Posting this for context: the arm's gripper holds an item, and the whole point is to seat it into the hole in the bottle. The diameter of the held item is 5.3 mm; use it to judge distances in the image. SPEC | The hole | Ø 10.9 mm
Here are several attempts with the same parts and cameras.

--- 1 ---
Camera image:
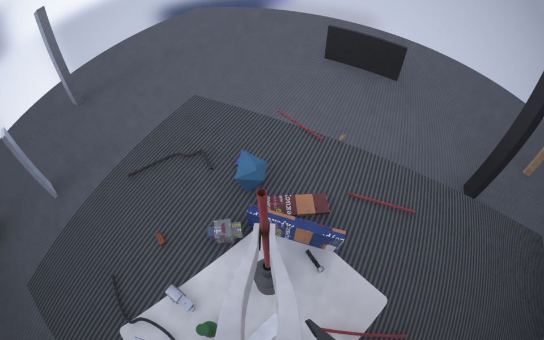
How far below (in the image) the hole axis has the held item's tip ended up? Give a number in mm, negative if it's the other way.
0.0

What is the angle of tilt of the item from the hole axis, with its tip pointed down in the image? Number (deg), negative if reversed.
0

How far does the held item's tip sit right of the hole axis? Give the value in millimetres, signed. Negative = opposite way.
0.0
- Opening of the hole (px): (267, 266)

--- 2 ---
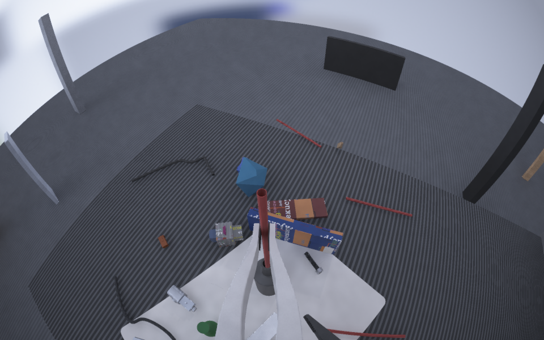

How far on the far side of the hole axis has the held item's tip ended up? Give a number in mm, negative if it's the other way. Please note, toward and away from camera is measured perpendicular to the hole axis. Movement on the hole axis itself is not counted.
-6.1

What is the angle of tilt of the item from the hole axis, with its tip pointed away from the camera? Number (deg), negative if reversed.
3

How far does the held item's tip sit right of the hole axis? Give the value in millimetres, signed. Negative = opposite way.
0.1
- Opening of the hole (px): (267, 263)

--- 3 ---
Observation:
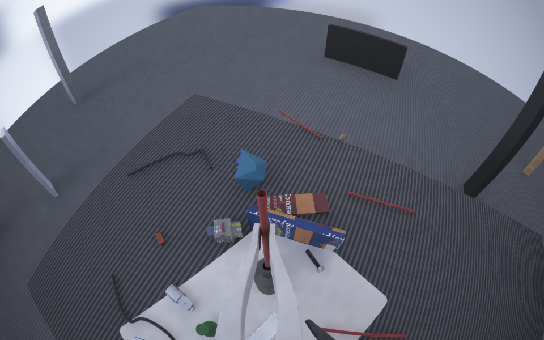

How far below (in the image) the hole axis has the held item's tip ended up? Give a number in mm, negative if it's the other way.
-0.6

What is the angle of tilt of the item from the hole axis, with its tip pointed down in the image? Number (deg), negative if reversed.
0

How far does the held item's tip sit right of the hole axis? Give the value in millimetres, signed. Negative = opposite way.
0.2
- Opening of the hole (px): (267, 266)

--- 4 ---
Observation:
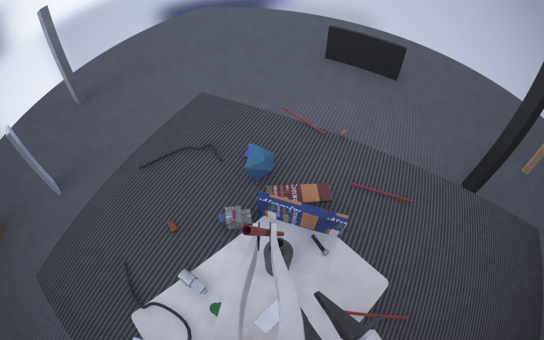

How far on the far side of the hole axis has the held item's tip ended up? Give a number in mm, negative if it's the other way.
4.1

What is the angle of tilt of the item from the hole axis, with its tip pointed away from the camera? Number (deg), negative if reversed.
22

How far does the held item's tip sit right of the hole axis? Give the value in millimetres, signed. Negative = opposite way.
2.4
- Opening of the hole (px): (279, 243)

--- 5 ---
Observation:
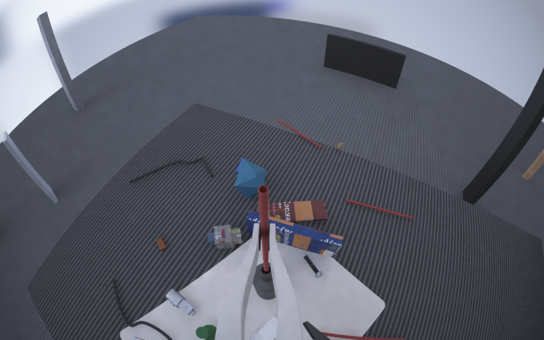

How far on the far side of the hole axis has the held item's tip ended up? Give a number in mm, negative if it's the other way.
-2.1

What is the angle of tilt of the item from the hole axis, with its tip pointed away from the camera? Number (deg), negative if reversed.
0

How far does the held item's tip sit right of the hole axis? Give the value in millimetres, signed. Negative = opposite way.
0.0
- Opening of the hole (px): (266, 269)

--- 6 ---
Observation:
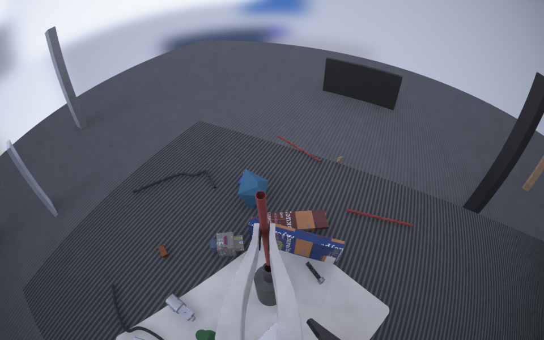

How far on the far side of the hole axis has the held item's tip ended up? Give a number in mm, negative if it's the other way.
1.5

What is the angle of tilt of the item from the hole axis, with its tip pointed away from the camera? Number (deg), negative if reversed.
10

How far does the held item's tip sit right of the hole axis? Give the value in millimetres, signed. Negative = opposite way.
-0.3
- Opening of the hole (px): (269, 267)

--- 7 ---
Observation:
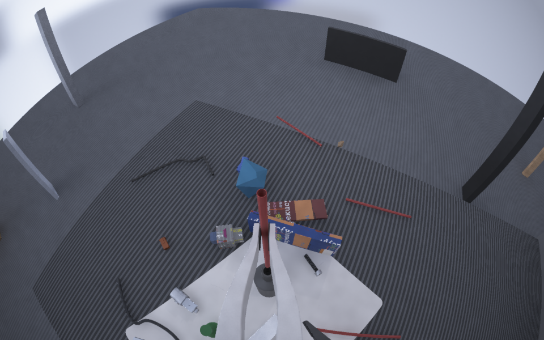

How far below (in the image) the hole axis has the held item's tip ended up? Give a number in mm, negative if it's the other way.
-1.5

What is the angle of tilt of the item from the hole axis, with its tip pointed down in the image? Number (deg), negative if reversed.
0

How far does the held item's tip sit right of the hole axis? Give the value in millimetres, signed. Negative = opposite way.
0.3
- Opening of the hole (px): (267, 270)
